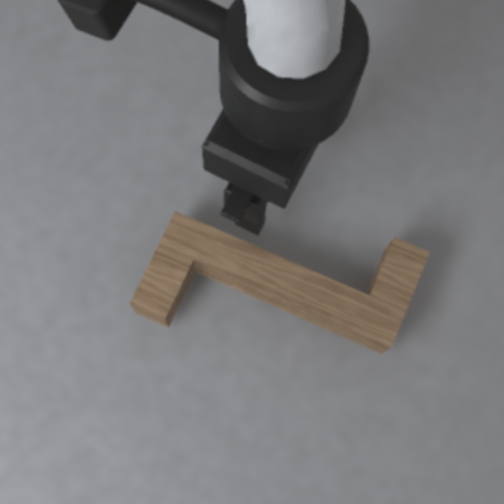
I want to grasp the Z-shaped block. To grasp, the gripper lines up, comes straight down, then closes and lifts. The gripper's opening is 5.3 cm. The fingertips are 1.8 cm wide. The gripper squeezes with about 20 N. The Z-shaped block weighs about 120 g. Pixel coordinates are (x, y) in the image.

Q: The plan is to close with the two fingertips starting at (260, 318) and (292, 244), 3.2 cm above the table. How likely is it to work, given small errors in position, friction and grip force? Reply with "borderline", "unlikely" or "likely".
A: borderline
